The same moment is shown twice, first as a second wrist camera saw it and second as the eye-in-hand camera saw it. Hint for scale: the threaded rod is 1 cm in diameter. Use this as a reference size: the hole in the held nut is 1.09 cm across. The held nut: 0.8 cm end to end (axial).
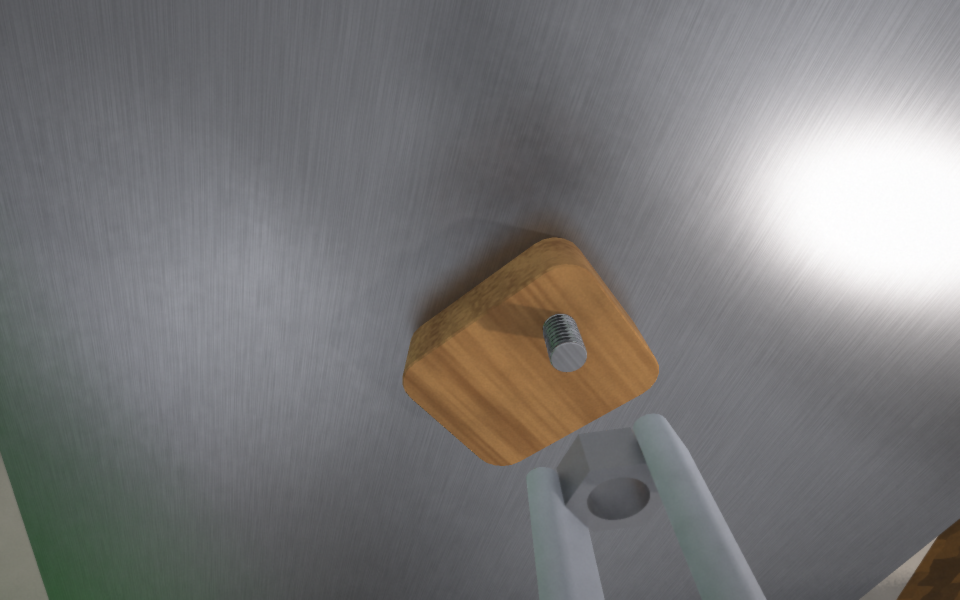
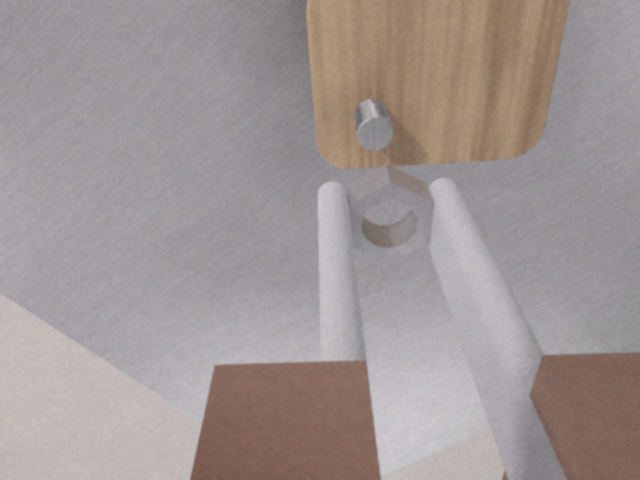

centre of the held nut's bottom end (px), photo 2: (385, 203)
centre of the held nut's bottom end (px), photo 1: (604, 460)
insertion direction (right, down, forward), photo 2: [0.00, -0.56, 0.83]
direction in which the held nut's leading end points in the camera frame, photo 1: [-0.03, -0.47, 0.88]
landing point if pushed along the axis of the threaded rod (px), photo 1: (570, 353)
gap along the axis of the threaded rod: 34.7 mm
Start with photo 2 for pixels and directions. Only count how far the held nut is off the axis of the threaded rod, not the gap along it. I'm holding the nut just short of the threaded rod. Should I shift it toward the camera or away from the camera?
I should shift it toward the camera.
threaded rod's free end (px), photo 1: (568, 358)
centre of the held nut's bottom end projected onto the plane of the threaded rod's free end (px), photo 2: (371, 138)
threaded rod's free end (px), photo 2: (375, 134)
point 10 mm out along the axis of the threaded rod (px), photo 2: (379, 149)
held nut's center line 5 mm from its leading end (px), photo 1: (612, 482)
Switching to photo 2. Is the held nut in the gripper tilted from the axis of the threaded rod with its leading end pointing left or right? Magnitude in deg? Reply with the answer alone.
1° right
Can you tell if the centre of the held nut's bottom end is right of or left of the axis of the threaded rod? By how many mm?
1.3 mm left
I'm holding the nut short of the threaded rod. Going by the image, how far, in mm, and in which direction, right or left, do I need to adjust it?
1.3 mm, right
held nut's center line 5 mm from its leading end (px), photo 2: (387, 215)
